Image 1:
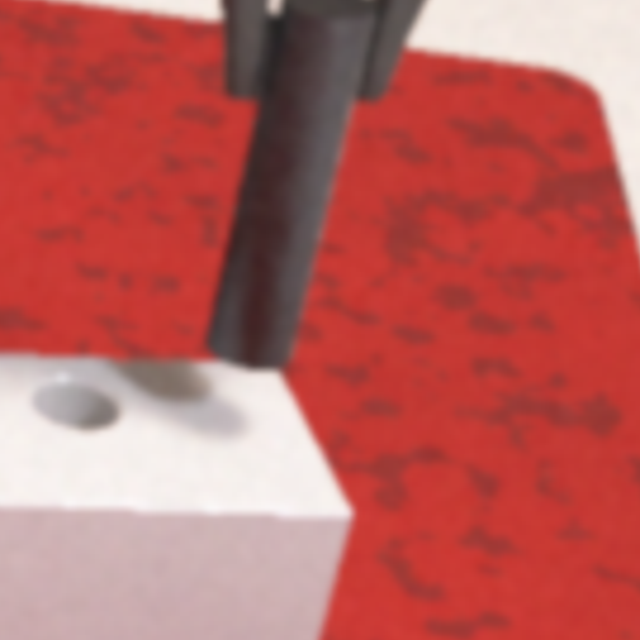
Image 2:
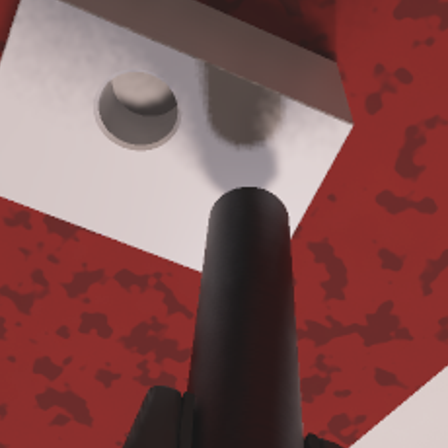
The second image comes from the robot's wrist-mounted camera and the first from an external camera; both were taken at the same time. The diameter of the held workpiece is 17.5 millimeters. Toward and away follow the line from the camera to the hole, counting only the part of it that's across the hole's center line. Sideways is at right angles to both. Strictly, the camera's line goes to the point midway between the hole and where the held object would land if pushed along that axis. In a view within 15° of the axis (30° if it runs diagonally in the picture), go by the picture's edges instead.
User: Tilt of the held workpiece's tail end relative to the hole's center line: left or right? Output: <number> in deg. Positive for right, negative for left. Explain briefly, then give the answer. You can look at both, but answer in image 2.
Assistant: Tip at (249, 222)
50 mm back along its center line: (243, 387)
If it were straight, that would be at (244, 388)
The difference has a component of 0.9 px left
At about 6.37 px/mm, that's 0.9 / 6.37 = 0.1 mm
Its tail end leans asin(0.1 / 50) = 0° that way
So: 0

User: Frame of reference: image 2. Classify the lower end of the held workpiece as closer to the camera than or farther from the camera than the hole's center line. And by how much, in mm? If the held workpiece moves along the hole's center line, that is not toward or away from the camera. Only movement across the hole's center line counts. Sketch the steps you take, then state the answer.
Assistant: Image 2: tip at (249, 222), hole at (137, 110)
Image 1: tip at (248, 348), hole at (75, 403)
Let g be the gap along the axis, d the offset away from image 2's camera, and s the offset to the right in image 2
s ≈ 29.0 mm
In image 2 it looks 13.8 mm out along the axis: 0.41 g + 0.89 d - 0.18 s = 13.8
In image 1 it looks 18.6 mm out along the axis: 0.83 g - 0.47 d + 0.29 s = 18.6
Solving: g = 19.3 mm, d = 12.5 mm
So: 12.5 mm farther

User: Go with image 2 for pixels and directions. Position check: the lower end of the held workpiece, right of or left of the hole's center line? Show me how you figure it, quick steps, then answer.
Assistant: Tip at (249, 222), hole at (137, 110)
Gap along the axis ≈ 19.2 mm
Pushed straight in, it lands at (250, 180)
Its miss has a component of 123.5 px right
Scale that way ≈ 4.26 px/mm
Offset = 123.5 / 4.26 = 29.0 mm
So: right
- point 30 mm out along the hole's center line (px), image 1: (99, 285)
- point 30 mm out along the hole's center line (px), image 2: (114, 170)
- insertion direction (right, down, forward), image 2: [0.01, -0.41, 0.91]
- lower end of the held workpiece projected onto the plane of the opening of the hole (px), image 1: (230, 424)
